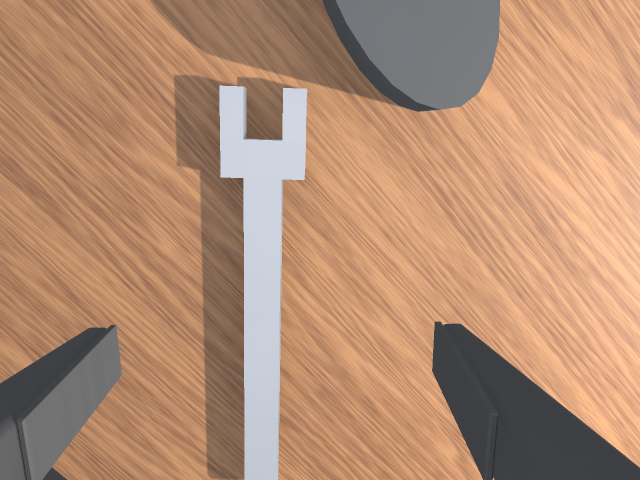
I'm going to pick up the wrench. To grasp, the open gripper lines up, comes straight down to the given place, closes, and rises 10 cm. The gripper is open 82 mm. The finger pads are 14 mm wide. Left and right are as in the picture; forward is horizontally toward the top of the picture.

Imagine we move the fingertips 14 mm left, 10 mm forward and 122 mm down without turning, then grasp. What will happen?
The fingers miss it, and close on air.

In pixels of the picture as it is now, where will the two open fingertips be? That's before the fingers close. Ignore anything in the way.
(183, 220) and (347, 219)
